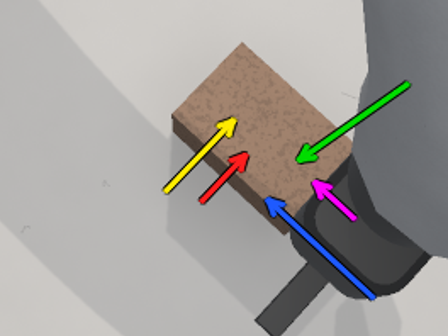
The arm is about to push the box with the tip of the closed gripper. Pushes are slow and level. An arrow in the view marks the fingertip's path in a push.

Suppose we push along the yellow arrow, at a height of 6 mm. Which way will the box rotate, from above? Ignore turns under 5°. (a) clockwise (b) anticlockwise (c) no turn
a
